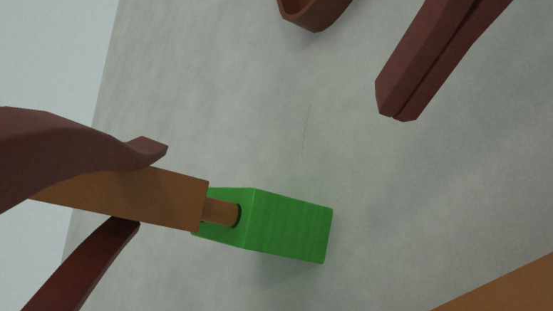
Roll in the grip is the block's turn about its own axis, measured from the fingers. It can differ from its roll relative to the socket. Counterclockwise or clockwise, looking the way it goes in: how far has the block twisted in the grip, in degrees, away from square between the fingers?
counterclockwise, 20 degrees
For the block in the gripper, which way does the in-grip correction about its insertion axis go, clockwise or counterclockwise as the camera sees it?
clockwise
